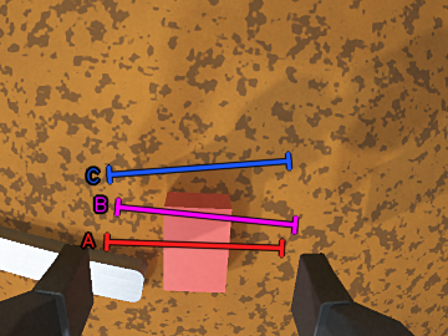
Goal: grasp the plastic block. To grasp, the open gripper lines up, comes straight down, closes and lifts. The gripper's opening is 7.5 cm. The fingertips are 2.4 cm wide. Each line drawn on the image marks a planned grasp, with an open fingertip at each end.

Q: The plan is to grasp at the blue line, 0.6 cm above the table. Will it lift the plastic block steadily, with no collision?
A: No.
